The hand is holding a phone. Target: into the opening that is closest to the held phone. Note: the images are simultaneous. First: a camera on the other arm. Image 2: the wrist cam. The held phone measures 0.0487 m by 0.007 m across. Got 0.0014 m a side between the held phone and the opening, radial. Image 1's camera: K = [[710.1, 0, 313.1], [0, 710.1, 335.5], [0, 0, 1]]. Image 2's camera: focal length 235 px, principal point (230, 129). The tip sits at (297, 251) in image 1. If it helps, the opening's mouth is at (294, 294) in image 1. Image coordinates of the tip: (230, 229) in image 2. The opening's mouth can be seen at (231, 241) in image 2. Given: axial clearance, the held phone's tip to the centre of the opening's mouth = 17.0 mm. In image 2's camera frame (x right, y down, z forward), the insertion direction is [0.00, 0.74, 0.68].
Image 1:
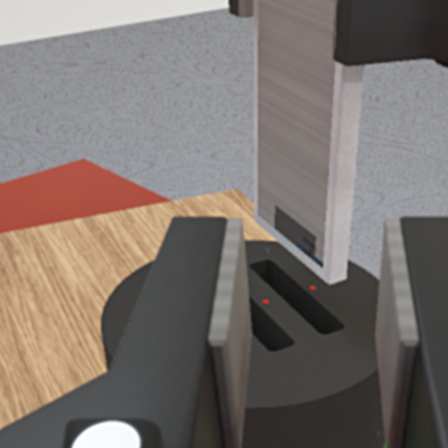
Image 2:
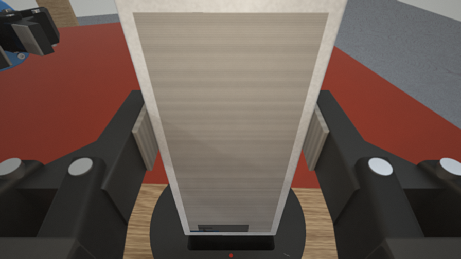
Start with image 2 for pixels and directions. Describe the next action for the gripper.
It's lined up and straight, so slide it straight in.
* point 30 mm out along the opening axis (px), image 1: (296, 215)
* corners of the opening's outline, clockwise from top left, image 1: (246, 264), (270, 258), (347, 327), (322, 336)
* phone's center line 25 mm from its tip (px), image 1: (299, 180)
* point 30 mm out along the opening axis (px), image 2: (231, 217)
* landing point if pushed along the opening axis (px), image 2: (230, 242)
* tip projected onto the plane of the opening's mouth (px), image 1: (295, 294)
